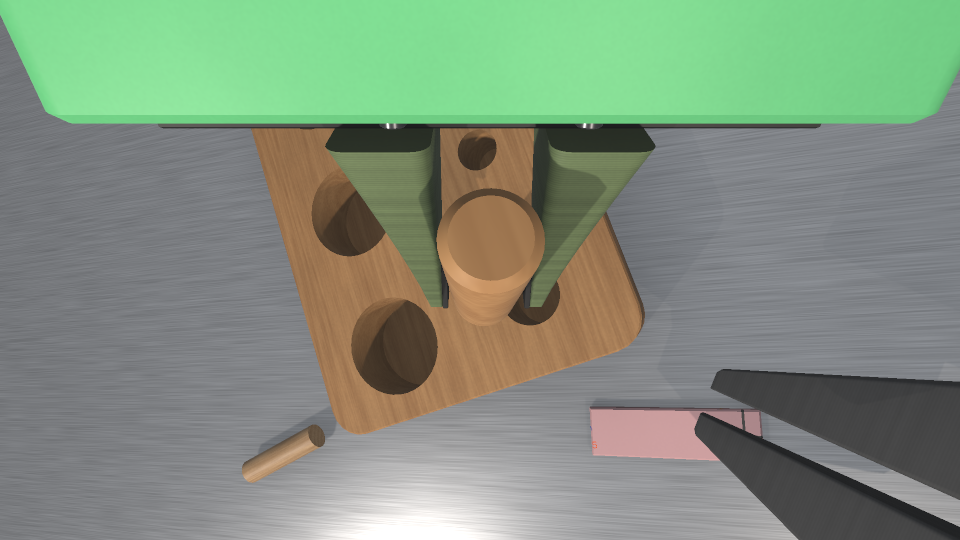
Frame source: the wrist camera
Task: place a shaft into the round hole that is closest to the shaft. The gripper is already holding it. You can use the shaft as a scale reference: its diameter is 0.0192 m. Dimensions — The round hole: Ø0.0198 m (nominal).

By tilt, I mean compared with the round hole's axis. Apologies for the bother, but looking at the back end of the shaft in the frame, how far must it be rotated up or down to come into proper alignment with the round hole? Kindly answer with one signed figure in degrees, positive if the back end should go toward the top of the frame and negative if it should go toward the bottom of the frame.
-8°
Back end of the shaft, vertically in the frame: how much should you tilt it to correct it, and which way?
8°, down
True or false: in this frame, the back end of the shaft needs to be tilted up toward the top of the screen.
False
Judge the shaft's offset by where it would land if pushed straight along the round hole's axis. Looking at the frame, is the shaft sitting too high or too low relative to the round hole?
Too low
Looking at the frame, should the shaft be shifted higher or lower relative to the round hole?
Higher
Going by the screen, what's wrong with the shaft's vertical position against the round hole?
It's low
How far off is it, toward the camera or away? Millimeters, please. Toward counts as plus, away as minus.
-13.7 mm
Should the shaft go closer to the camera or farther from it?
Closer
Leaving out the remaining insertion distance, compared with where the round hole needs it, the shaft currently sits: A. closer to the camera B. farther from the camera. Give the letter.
B
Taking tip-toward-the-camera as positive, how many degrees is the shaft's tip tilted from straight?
-19 degrees
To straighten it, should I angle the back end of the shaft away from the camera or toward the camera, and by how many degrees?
Away from the camera, 19 degrees
